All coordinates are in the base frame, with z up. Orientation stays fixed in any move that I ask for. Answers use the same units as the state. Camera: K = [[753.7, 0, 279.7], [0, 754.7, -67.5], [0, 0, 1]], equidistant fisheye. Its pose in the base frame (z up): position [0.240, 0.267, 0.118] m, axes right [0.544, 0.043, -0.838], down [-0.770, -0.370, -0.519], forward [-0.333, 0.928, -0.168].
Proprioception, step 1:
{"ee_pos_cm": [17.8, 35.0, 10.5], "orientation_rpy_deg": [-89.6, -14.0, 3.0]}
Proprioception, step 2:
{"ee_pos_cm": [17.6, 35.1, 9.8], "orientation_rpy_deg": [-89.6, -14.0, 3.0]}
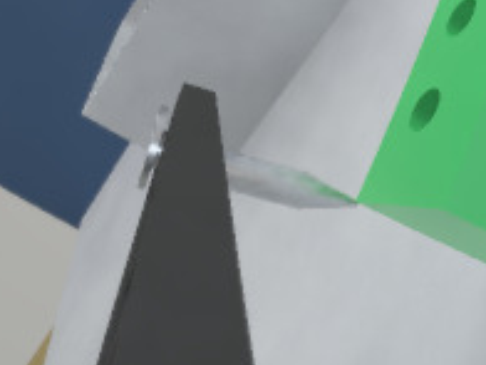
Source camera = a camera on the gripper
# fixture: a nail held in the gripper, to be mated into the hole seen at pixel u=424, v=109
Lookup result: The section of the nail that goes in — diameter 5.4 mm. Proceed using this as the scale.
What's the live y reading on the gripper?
35.1 cm

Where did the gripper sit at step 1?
[17.8, 35.0, 10.5]
